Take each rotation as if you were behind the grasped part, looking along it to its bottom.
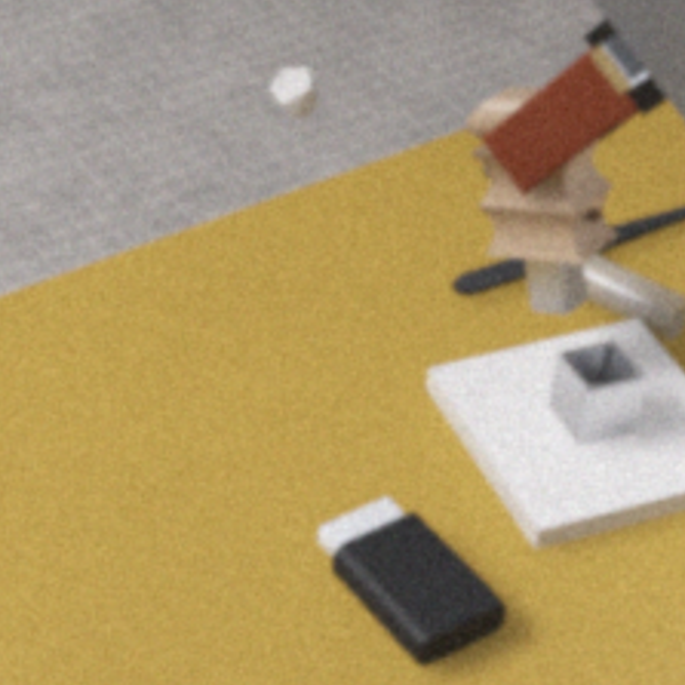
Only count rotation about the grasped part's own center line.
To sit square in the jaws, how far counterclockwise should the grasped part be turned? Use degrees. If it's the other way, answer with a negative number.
-10
